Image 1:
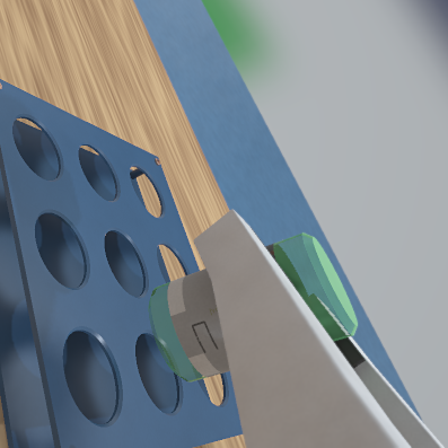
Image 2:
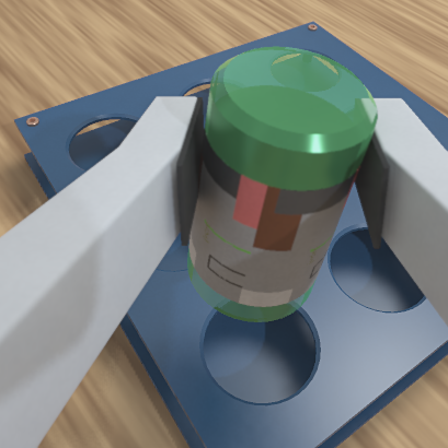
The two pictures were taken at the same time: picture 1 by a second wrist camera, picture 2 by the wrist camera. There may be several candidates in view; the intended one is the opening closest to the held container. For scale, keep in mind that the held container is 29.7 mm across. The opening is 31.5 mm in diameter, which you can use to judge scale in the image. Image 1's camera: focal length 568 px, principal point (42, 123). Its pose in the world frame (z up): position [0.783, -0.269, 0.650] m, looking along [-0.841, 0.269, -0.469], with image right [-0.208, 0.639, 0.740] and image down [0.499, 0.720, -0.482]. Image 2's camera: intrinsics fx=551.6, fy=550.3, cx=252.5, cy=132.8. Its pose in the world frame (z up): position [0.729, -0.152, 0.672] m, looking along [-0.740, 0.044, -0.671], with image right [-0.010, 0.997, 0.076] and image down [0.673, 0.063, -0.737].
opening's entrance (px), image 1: (94, 374)
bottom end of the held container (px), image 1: (169, 334)
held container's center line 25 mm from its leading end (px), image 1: (242, 310)
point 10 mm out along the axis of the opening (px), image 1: (116, 366)
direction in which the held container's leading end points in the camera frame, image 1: [-0.80, 0.44, 0.41]
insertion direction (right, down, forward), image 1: [-0.74, 0.48, 0.47]
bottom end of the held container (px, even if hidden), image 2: (250, 269)
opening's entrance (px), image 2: (260, 342)
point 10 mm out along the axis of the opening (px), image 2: (263, 324)
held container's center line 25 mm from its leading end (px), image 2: (269, 195)
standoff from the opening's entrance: 35 mm
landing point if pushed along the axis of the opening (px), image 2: (241, 341)
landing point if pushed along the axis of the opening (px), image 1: (84, 365)
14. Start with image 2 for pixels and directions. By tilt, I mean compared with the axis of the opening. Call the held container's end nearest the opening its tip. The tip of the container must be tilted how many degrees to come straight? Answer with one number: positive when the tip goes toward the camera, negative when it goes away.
-3°
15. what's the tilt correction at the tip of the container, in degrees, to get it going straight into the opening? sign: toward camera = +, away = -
-3°
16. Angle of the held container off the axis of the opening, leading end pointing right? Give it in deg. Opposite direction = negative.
-4
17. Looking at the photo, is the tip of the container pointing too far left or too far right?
It's pointing too far left.
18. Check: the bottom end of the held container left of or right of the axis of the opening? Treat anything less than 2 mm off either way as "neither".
left
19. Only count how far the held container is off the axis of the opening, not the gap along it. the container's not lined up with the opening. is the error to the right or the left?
to the left
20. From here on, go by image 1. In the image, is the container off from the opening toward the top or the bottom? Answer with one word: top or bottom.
top
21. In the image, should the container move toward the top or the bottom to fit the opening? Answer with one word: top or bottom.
bottom
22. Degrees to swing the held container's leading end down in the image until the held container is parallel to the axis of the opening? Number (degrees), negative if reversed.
+1
